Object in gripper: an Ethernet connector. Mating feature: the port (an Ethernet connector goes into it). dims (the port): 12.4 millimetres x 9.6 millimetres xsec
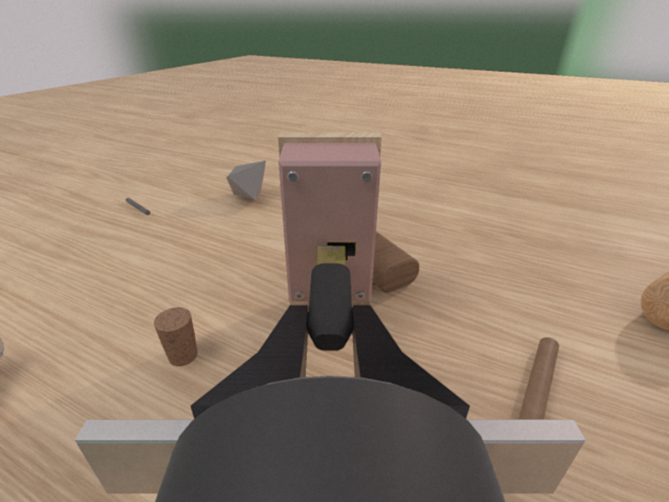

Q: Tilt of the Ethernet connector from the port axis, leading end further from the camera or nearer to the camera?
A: nearer
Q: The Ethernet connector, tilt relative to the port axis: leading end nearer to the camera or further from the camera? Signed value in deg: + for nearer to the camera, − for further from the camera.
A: 5.2
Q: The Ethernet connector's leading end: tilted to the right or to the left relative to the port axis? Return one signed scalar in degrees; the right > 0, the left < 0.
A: 0.9
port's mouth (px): [341, 249]
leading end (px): [331, 251]
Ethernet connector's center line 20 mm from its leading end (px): [330, 283]
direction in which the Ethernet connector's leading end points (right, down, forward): [0.01, -0.62, 0.79]
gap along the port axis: 2.0 mm
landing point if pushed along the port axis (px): [331, 249]
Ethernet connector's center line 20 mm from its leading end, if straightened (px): [331, 279]
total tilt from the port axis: 5.3°
